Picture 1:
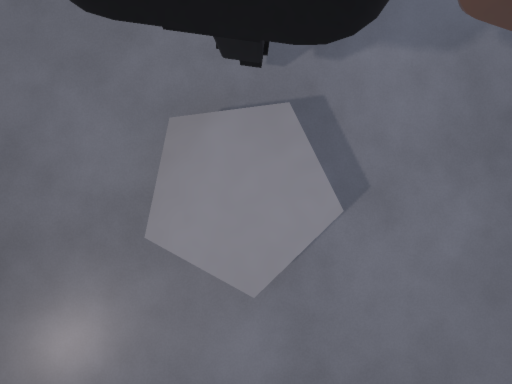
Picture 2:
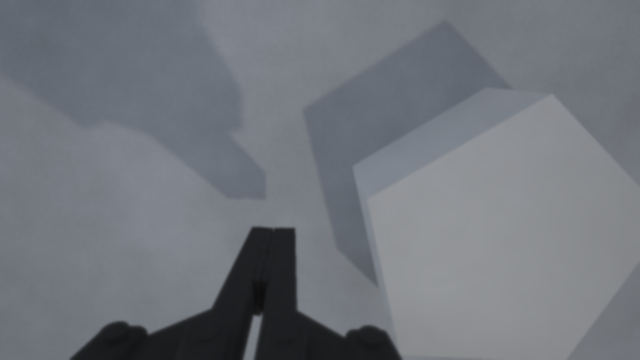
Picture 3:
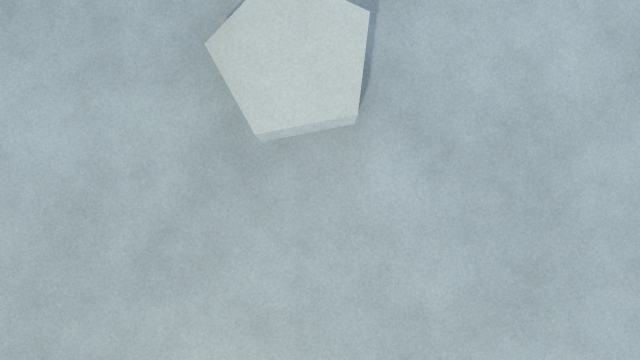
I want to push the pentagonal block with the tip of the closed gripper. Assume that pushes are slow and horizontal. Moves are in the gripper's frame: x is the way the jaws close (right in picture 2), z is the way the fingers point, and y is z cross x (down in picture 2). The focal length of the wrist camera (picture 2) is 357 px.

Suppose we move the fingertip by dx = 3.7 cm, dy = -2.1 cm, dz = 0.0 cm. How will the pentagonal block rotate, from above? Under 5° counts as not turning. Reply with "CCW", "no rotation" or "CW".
CW
